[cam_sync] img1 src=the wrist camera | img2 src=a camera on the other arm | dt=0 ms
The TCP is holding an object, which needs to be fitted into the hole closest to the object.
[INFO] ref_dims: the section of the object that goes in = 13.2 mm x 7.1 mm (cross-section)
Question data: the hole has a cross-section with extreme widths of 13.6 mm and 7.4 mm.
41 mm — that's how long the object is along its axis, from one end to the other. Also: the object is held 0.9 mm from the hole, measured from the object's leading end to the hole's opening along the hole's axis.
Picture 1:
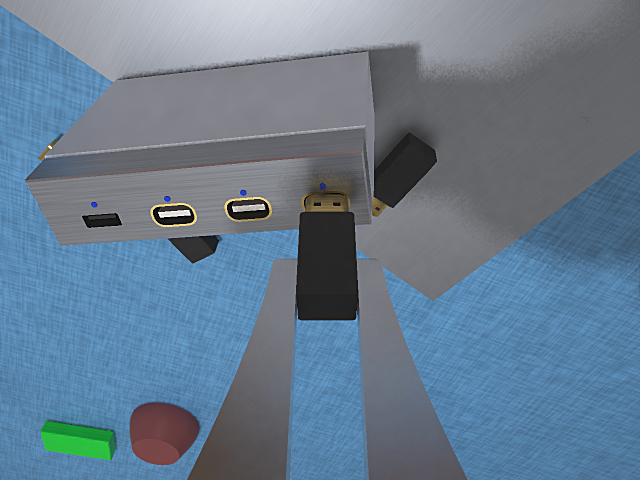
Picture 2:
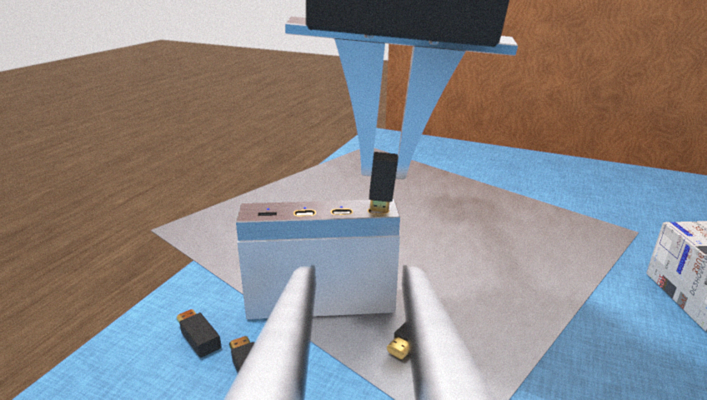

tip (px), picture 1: (327, 202)
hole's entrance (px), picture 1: (325, 203)
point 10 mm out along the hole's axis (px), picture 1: (323, 222)
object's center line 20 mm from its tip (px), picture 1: (327, 249)
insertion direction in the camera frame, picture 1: [0.07, -0.61, 0.79]
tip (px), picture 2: (379, 208)
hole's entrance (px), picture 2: (378, 210)
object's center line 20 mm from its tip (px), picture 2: (382, 184)
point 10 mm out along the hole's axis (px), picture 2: (378, 197)
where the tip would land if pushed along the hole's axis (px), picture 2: (379, 210)
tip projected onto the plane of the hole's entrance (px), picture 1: (327, 201)
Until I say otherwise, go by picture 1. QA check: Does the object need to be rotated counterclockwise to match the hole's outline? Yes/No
Yes
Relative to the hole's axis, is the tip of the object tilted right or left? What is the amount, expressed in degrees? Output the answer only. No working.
5° left
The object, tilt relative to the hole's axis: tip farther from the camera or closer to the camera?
closer
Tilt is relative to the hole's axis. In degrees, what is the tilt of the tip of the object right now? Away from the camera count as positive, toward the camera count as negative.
-7°
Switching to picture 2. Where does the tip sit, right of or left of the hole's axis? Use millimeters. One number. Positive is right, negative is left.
0
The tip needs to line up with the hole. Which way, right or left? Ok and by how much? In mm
0 mm
